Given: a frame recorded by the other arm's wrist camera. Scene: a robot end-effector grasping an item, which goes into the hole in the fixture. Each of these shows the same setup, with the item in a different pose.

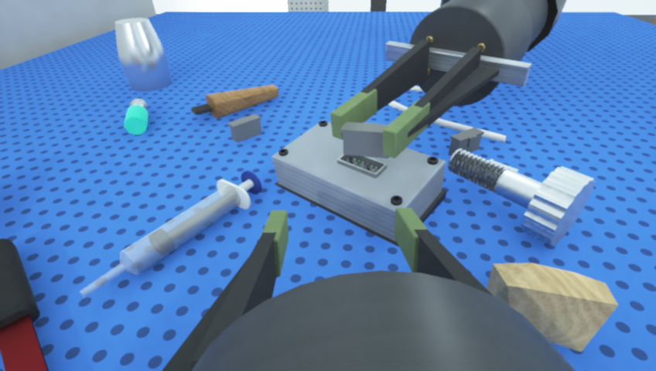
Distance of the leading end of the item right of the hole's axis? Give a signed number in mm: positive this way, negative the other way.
3
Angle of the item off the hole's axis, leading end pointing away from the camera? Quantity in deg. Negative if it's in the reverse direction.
-4.8
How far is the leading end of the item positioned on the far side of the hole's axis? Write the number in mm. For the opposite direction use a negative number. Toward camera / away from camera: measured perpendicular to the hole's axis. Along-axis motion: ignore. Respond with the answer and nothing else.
-9
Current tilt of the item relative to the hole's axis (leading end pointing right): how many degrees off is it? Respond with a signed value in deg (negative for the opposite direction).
-2.8
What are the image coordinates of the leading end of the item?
(367, 152)
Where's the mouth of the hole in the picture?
(361, 161)

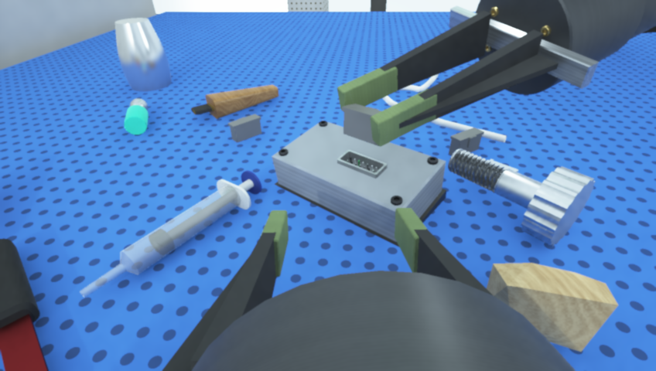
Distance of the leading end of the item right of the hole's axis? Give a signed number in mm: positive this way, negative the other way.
2
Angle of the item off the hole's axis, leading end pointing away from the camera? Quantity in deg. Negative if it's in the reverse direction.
-10.6
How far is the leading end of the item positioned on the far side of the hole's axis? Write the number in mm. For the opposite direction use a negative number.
-4
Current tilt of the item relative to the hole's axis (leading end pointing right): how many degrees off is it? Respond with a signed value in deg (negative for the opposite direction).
-5.4
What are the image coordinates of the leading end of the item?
(365, 137)
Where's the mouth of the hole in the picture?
(361, 161)

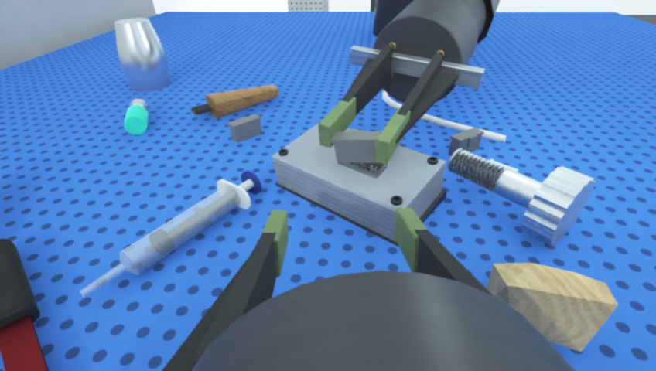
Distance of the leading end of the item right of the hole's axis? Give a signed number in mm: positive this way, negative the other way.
-1
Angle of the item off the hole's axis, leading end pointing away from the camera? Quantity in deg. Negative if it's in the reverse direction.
-3.9
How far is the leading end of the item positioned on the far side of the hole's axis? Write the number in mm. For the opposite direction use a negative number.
-2
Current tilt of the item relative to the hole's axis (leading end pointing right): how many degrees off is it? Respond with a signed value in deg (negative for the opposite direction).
5.0
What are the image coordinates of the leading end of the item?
(359, 158)
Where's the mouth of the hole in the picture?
(361, 161)

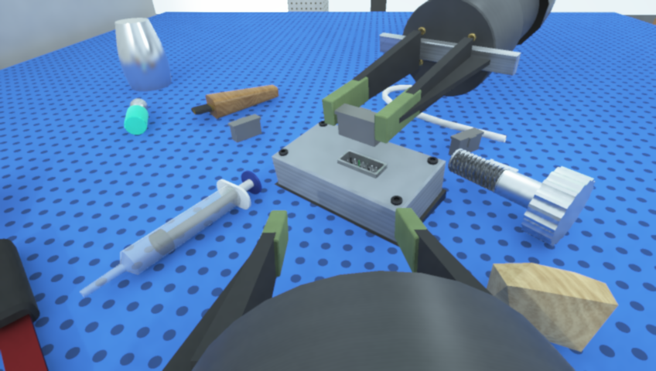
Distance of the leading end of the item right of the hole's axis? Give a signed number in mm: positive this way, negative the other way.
0
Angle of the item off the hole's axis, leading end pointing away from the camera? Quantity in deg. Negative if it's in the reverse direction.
0.0
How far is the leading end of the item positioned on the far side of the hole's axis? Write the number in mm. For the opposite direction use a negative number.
0
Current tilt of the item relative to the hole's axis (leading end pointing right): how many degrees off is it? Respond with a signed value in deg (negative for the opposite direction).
0.0
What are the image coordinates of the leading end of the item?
(360, 137)
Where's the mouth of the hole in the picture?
(361, 161)

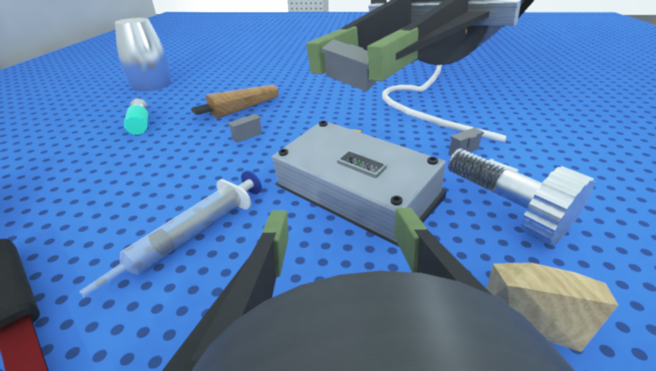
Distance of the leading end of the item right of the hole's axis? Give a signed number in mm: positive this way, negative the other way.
-3
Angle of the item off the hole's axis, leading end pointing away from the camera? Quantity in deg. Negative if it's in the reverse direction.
11.4
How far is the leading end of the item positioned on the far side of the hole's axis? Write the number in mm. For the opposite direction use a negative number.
1
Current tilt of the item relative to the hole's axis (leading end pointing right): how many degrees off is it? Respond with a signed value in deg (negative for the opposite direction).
-3.0
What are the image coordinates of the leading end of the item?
(350, 79)
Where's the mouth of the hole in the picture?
(361, 161)

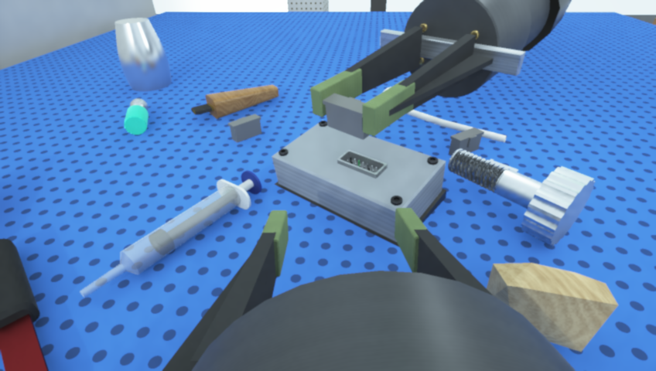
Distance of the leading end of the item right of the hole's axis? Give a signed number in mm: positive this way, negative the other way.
-5
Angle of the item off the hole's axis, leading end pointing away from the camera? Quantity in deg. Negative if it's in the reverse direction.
0.0
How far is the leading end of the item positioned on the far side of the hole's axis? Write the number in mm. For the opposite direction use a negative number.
-6
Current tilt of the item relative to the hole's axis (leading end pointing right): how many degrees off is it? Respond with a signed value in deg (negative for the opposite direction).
0.0
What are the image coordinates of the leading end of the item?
(349, 129)
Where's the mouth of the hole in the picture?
(361, 161)

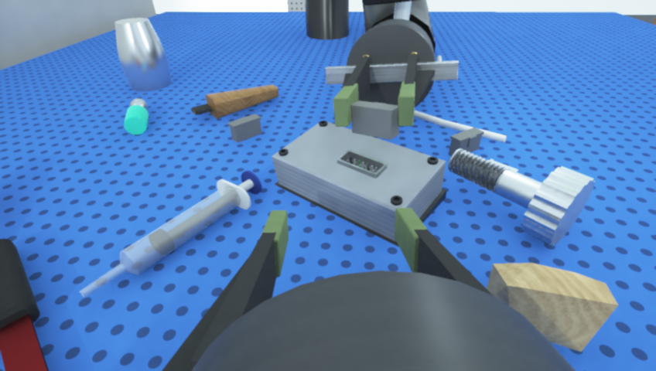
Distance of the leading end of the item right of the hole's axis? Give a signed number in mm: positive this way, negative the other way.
8
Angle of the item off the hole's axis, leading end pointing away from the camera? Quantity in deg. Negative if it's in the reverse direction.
-13.4
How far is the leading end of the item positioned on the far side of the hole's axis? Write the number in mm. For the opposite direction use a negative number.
-6
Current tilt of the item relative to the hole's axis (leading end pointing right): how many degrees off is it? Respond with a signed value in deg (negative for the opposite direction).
-0.1
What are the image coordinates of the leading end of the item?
(374, 133)
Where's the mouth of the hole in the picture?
(361, 161)

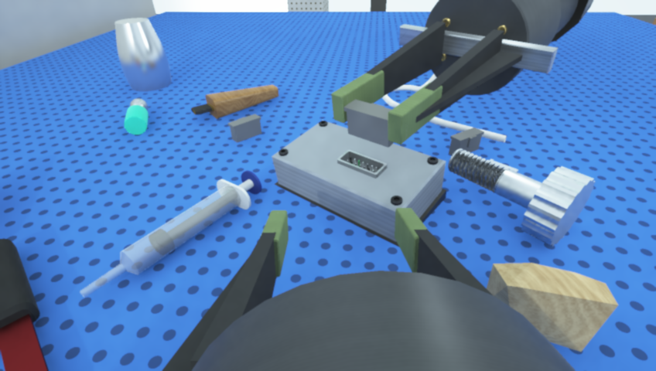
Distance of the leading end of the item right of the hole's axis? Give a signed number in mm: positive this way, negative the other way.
6
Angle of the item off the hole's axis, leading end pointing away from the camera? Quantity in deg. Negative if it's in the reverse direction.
0.0
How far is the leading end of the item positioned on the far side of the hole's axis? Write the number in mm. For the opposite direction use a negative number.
-15
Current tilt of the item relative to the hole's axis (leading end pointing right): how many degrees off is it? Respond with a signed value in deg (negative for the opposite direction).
0.0
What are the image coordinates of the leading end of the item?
(372, 136)
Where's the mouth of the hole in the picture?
(361, 161)
